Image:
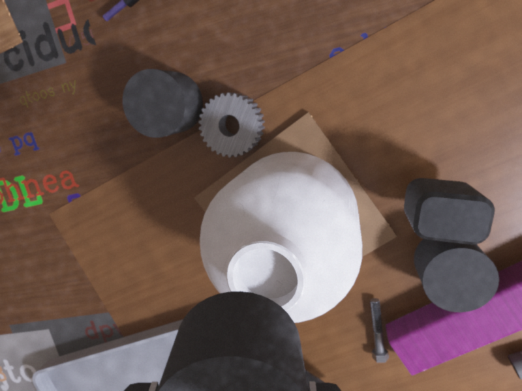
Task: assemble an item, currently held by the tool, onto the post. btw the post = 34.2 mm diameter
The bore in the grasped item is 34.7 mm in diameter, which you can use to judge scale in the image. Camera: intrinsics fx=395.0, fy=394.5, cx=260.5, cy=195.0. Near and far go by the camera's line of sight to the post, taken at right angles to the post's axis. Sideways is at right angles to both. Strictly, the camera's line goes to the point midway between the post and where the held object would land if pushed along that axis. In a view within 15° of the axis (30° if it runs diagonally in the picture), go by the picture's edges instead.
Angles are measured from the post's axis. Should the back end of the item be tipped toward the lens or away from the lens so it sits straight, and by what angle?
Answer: Away from the lens, 4°
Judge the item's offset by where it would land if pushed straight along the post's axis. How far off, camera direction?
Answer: 2 mm too close to the camera.
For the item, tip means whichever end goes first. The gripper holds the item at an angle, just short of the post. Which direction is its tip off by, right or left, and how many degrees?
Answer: Left, 11 degrees
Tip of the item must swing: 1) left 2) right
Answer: 2
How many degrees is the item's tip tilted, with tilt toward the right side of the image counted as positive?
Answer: -11°
